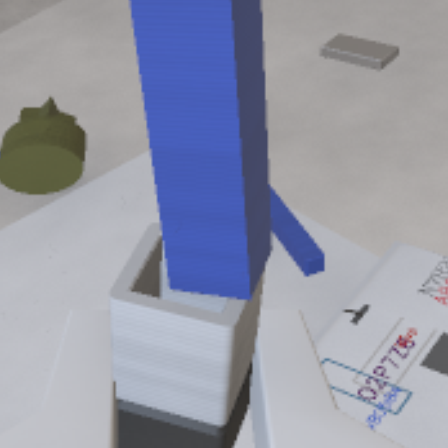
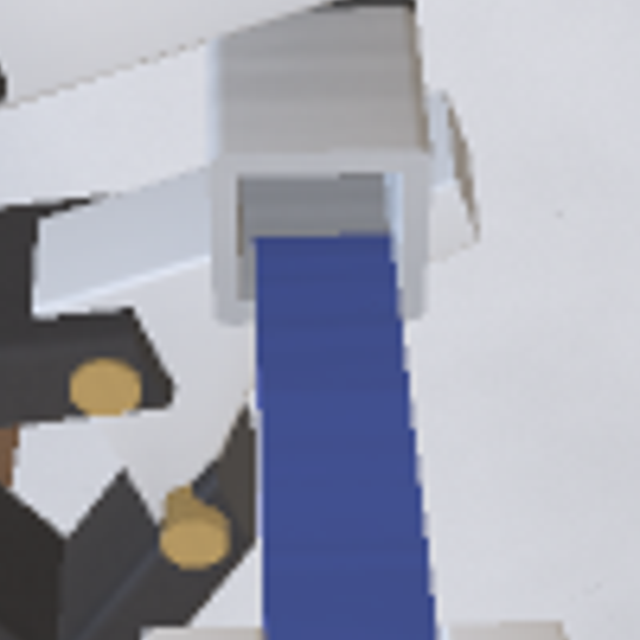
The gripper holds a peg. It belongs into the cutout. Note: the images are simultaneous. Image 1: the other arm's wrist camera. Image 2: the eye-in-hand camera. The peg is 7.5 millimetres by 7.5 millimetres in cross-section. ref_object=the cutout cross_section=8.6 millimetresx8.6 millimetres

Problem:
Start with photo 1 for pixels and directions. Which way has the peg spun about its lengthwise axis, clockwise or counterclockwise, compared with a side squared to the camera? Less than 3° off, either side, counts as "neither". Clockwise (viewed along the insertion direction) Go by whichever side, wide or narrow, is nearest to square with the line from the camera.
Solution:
clockwise
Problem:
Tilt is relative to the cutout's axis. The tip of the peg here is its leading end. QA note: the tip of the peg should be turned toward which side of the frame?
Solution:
Left
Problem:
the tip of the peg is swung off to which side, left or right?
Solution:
right
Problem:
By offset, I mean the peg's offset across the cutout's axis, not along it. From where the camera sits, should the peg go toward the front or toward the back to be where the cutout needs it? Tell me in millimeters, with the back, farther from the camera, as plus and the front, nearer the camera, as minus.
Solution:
+0.6 mm
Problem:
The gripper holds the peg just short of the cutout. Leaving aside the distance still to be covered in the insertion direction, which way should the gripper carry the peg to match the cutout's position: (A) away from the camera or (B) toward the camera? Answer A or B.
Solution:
A
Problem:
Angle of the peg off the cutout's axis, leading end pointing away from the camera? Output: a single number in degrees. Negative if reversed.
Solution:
-2
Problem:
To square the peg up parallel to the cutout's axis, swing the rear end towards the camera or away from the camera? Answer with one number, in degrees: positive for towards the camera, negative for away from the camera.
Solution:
2
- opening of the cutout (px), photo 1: [190, 271]
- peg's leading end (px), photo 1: [222, 272]
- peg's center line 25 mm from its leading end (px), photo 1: [198, 10]
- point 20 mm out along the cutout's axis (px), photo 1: [198, 77]
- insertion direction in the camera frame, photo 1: [0.00, 0.73, 0.69]
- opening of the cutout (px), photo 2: [319, 240]
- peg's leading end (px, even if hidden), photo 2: [322, 289]
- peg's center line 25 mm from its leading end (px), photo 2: [341, 575]
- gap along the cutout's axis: 0.6 mm
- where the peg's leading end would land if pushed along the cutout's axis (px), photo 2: [322, 282]
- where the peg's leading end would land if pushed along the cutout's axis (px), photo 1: [221, 277]
